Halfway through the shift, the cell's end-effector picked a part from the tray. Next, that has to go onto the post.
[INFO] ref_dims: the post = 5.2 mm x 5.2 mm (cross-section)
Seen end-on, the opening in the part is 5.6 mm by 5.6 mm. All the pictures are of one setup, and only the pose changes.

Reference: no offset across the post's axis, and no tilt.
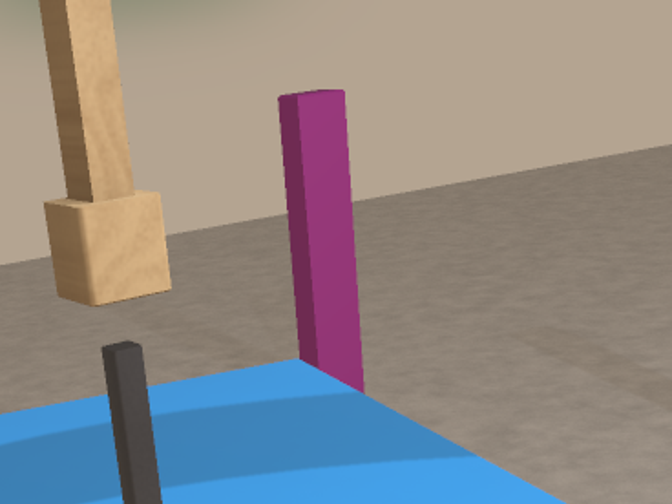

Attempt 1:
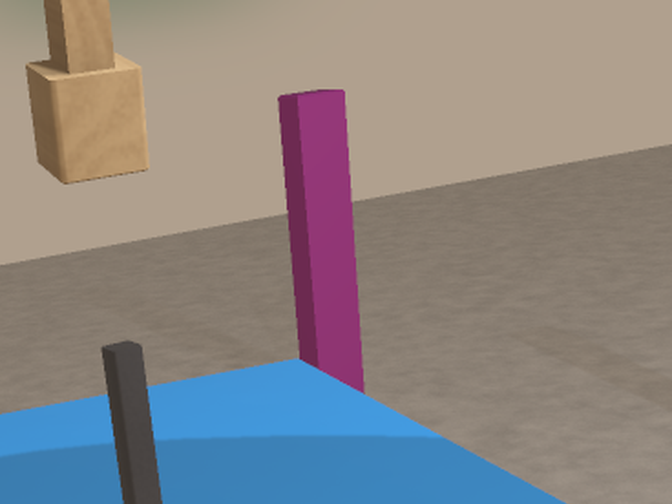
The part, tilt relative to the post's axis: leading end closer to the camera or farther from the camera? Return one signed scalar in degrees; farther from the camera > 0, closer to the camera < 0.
10
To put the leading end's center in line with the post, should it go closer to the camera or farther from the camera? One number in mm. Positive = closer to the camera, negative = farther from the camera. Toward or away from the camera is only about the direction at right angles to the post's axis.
1.7
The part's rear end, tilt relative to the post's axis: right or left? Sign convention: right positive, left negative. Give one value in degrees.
2
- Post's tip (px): (121, 346)
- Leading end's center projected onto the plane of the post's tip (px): (117, 344)
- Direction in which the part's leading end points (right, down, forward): [0.05, 0.85, 0.53]

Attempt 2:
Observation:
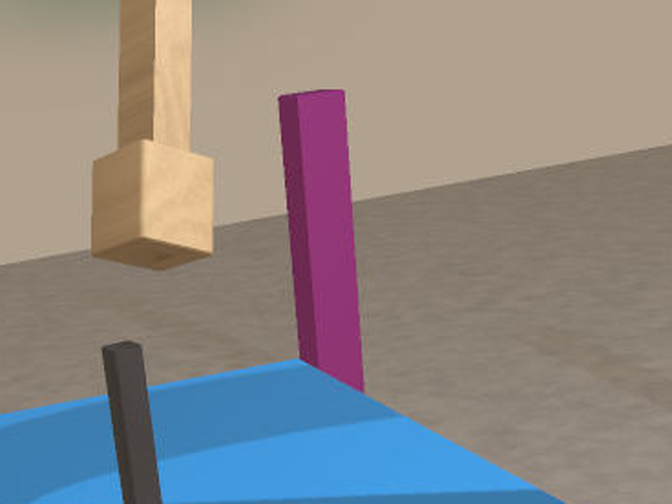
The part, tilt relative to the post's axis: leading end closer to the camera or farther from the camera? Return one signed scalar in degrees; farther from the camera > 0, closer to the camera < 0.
-24
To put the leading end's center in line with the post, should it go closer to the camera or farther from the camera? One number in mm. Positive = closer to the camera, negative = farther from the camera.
-2.2
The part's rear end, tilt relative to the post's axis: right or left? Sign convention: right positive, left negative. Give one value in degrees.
8
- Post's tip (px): (121, 346)
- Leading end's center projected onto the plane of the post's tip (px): (162, 344)
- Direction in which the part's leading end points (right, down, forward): [-0.01, 1.00, -0.04]

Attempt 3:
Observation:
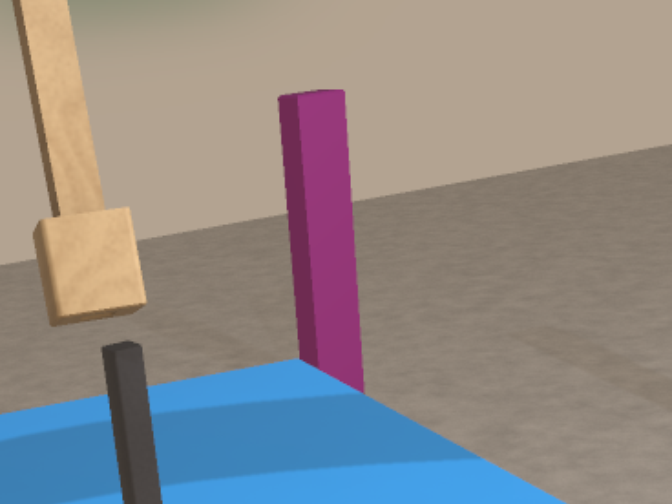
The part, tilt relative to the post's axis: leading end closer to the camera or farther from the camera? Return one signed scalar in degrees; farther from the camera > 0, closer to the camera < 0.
-16
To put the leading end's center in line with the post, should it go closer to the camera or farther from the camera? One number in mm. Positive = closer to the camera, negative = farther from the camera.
-1.3
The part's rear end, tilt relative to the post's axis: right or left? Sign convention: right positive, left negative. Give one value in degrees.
-3
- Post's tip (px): (121, 346)
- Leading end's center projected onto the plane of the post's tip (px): (102, 350)
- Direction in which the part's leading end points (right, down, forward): [0.17, 0.98, 0.10]

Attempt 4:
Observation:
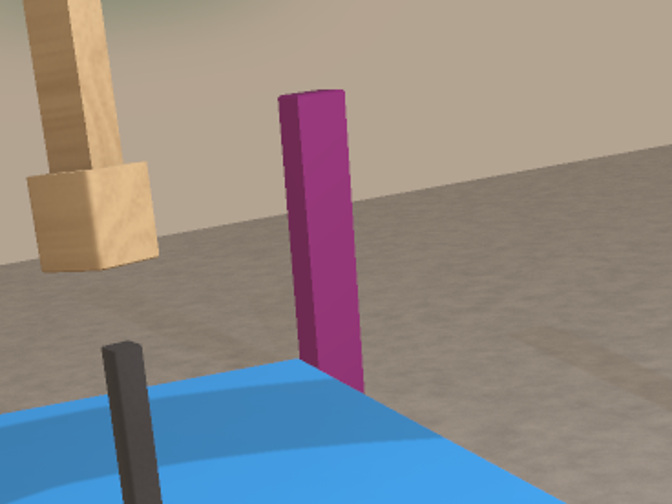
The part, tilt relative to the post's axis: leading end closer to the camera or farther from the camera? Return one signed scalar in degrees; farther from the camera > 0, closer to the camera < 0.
-4
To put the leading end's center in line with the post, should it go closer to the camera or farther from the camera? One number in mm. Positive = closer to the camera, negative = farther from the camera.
5.2
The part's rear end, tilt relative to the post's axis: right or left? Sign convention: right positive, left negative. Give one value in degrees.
-1
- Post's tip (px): (121, 346)
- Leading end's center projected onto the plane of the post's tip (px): (111, 340)
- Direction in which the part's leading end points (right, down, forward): [0.12, 0.94, 0.31]

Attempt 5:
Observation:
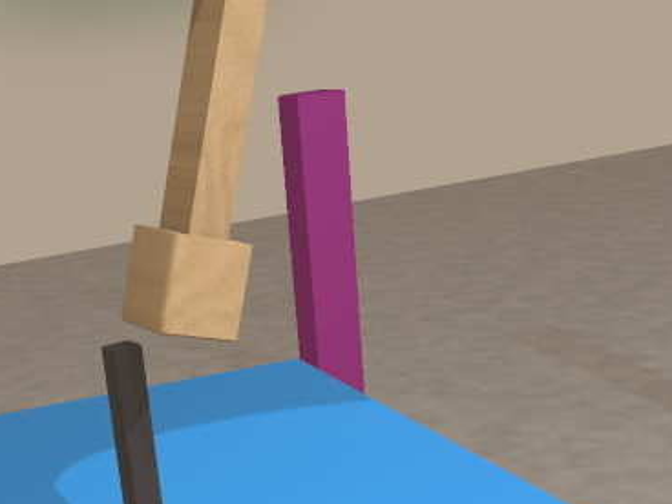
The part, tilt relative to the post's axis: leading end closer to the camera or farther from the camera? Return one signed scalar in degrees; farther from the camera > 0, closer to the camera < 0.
-6
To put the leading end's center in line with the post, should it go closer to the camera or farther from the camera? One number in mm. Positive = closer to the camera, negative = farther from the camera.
-4.5
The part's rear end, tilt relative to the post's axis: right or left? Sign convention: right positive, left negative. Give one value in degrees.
16
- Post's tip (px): (121, 346)
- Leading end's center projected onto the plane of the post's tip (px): (179, 345)
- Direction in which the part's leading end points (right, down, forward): [-0.17, 0.95, 0.25]

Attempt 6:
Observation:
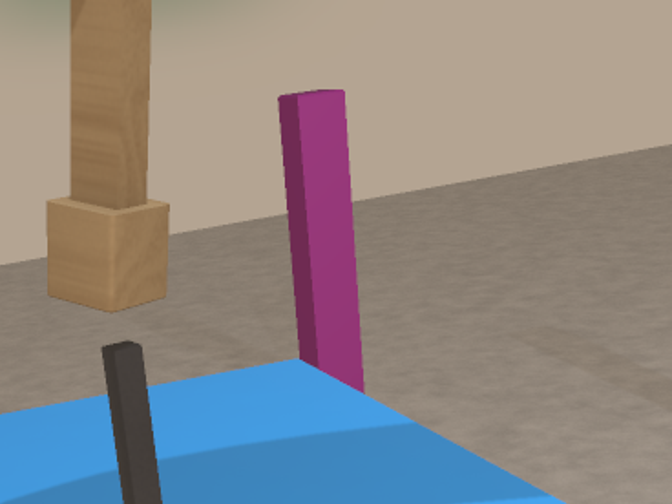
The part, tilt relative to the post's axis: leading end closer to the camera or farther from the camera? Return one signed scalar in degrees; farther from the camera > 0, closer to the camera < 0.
5
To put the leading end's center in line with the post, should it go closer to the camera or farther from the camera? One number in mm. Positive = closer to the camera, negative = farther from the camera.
2.7
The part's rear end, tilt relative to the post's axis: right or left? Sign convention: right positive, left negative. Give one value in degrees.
8
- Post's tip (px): (121, 346)
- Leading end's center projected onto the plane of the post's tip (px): (113, 343)
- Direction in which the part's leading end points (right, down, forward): [-0.05, 0.90, 0.44]

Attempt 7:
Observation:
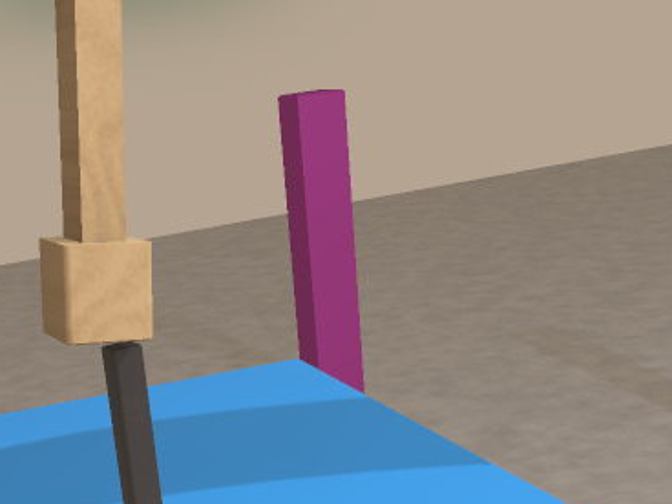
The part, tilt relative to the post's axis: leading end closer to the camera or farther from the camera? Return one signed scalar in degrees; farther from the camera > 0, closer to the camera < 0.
-3
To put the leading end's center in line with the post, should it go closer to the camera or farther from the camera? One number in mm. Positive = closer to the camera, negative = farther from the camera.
-2.1
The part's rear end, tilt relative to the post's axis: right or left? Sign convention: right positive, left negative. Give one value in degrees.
6
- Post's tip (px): (121, 346)
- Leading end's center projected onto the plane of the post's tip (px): (99, 351)
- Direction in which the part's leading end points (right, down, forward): [0.00, 0.95, 0.32]
